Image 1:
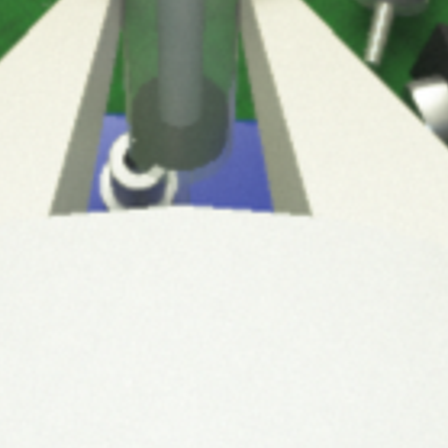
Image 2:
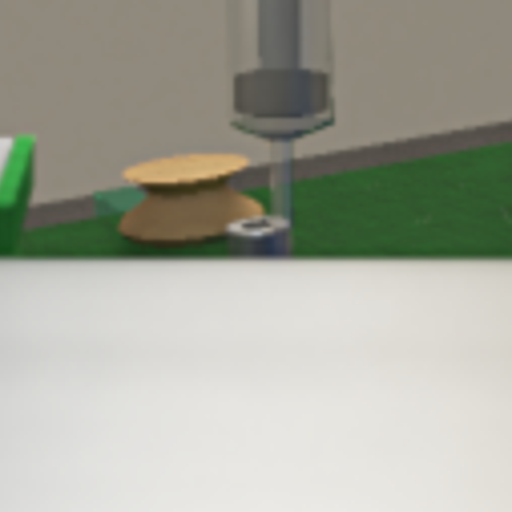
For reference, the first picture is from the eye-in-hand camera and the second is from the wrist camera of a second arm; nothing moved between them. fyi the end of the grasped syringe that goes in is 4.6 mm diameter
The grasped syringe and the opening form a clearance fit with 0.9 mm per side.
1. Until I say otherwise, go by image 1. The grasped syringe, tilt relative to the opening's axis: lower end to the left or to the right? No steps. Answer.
right

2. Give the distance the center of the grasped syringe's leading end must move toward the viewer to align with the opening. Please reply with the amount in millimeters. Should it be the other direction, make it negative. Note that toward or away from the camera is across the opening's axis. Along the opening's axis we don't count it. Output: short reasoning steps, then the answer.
Image 1: lower end at x=180, y=201, opening at x=138, y=158
Image 2: lower end at x=283, y=228, opening at x=258, y=224
Let g be the gap along the axis, d the offset away from image 1's camera, and s the offset to the right in image 1
s ≈ 8.5 mm
In image 1 it looks -7.9 mm out along the axis: 0.3 g + 0.95 d - 0.06 s = -7.9
In image 2 it looks -1.0 mm out along the axis: 0.97 g + 0.22 d - 0.1 s = -1.0
Solving: g = 1.7 mm, d = -8.3 mm
Answer: -8.3

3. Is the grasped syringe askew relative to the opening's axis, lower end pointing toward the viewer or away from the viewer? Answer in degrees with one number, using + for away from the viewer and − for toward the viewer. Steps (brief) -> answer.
If it were straight, the grasped syringe would be seen about 15° from end-on
It's seen about 34° from end-on
Its top leans 34 - 15 = 19° away from the viewer, so its lower end points toward the viewer
Answer: -19
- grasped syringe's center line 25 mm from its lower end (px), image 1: x=180, y=117
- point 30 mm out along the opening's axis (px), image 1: x=138, y=105
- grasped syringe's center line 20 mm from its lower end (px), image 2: x=281, y=116
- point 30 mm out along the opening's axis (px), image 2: x=241, y=65
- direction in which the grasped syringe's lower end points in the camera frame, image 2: [0.00, 0.98, -0.19]
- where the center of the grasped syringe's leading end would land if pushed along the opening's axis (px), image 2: x=284, y=237
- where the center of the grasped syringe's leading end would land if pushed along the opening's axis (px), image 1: x=180, y=203
